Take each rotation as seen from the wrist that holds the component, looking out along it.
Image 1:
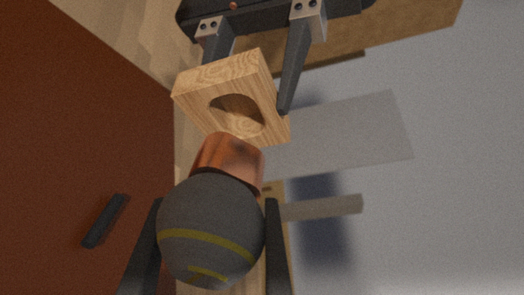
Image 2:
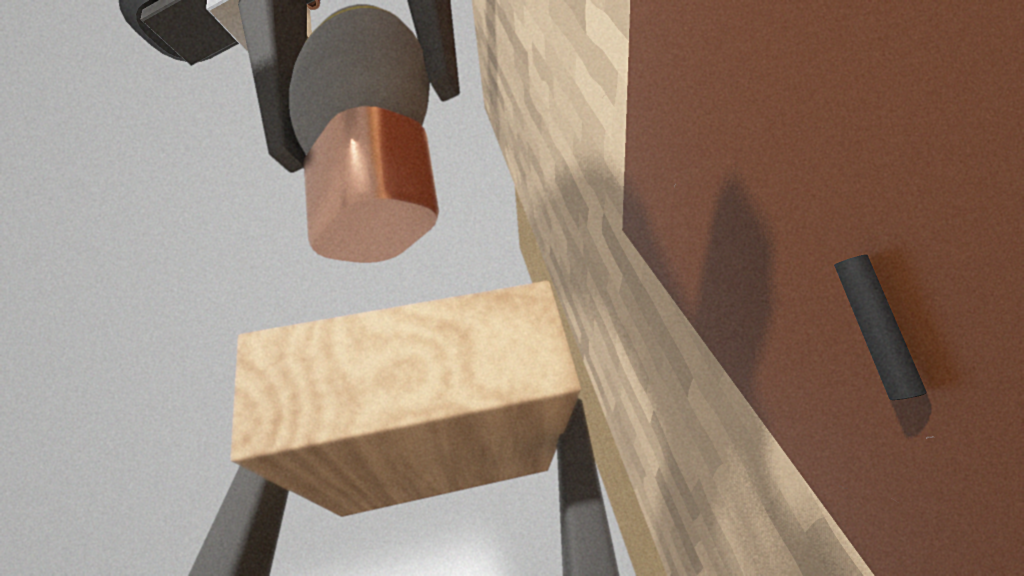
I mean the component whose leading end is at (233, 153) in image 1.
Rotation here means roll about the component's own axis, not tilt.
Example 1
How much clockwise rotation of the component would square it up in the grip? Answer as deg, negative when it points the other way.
-32
